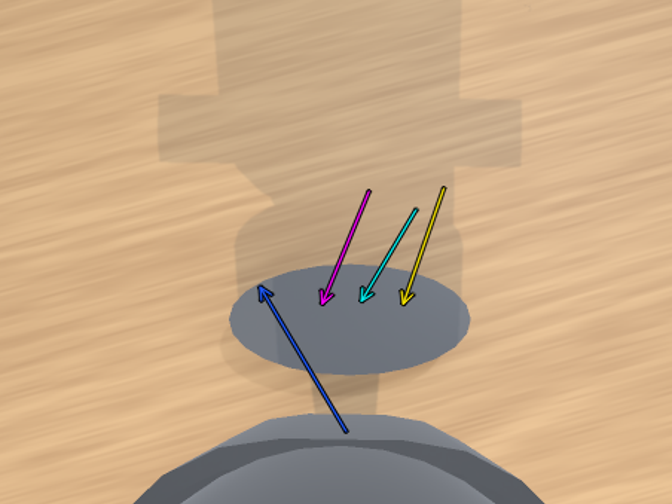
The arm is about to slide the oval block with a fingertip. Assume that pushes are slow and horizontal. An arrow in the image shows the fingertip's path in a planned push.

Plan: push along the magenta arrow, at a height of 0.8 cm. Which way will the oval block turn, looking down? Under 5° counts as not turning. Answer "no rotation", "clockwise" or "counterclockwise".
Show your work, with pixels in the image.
The push goes from [369, 191] to [322, 303].
In the image, it goes mostly down.
The center of mass is at [349, 321].
The push's line passes left of the center of mass.
Pushing down, left of the center of mass, turns it counterclockwise.
Answer: counterclockwise
